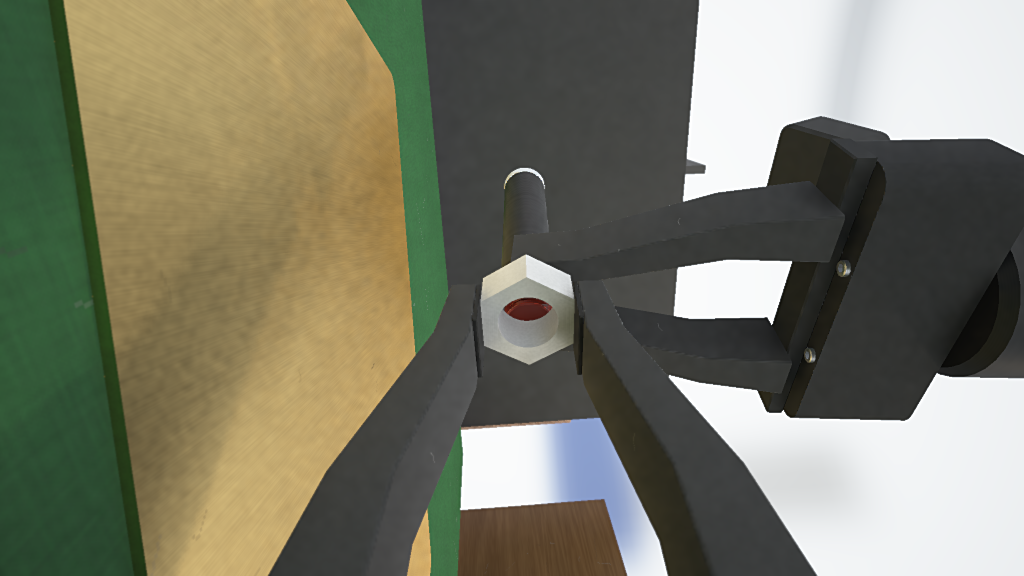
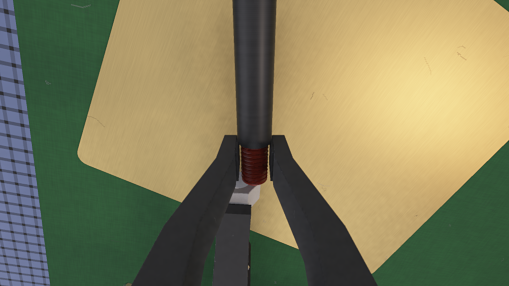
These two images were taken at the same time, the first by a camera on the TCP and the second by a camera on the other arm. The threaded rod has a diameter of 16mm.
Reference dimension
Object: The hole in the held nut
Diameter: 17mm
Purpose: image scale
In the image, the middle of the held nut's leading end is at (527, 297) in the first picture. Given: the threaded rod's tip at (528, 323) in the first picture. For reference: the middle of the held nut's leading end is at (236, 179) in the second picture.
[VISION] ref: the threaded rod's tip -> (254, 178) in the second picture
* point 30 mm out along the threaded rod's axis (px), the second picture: (254, 215)
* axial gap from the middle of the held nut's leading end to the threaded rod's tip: 1.1 mm
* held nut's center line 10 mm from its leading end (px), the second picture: (236, 192)
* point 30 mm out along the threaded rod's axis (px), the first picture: (531, 393)
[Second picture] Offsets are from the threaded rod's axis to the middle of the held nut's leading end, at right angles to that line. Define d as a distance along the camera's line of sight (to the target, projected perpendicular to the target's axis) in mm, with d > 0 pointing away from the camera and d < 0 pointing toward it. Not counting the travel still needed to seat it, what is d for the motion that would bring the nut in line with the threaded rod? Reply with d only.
-0.8
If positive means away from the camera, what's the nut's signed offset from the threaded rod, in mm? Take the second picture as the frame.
+0.8 mm
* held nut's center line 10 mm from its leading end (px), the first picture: (527, 316)
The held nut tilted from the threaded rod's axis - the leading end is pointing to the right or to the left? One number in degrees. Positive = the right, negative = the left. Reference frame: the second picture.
4
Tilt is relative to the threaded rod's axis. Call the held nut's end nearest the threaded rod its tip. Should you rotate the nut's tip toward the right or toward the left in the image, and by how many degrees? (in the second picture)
Toward the left, 4°
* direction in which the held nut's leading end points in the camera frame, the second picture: [0.07, -0.88, -0.47]
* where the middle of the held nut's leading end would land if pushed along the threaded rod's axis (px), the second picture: (236, 177)
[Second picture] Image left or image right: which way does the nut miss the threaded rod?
Image left
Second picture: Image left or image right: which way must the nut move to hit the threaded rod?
Image right
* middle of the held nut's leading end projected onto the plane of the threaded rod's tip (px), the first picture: (527, 295)
